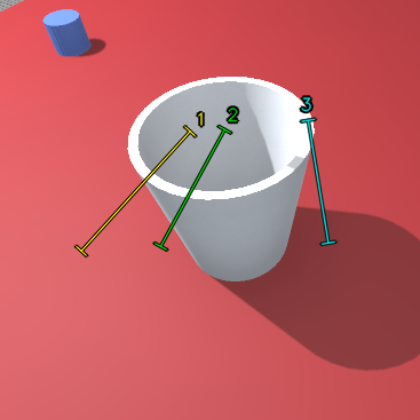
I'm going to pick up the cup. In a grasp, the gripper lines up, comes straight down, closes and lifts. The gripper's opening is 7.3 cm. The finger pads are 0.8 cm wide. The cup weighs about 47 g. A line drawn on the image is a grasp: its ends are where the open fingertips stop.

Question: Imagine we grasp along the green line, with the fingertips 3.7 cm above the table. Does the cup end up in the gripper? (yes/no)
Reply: yes
